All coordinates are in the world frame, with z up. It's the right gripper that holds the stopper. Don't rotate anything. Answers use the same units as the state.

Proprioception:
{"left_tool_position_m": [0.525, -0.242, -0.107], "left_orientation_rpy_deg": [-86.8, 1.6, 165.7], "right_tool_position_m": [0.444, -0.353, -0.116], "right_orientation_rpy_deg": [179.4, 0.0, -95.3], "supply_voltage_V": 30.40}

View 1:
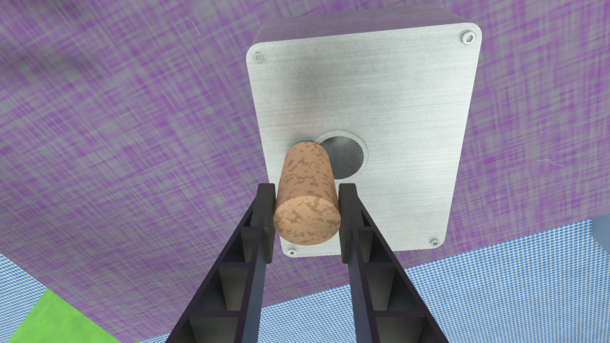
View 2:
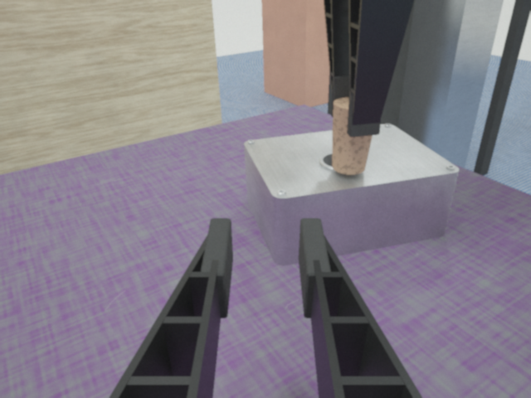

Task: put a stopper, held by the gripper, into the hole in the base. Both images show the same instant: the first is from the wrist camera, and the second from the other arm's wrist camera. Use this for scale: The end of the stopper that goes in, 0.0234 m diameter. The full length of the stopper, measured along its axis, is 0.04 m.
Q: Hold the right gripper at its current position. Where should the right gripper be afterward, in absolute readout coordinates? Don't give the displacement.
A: [0.444, -0.353, -0.116]
